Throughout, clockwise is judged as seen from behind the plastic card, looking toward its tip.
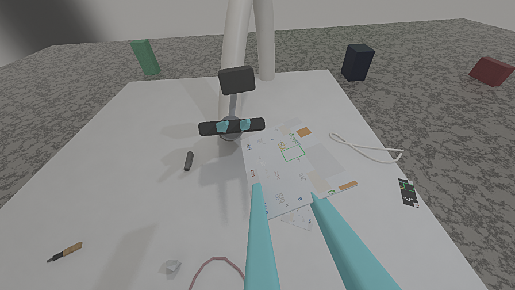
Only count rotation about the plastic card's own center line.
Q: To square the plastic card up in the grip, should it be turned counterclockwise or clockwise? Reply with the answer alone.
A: clockwise
